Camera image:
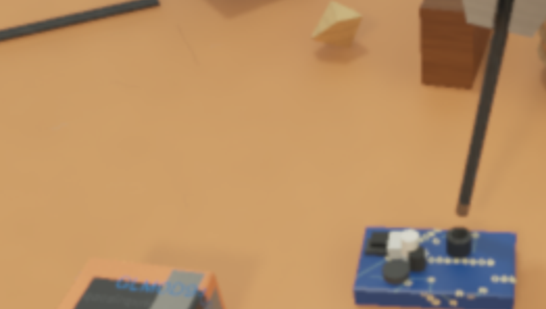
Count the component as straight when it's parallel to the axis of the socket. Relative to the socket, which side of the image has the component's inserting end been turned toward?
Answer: Left
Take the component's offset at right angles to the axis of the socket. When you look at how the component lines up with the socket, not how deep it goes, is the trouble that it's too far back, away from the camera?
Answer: Yes
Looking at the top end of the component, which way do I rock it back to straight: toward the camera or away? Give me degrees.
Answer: Toward the camera, 3°
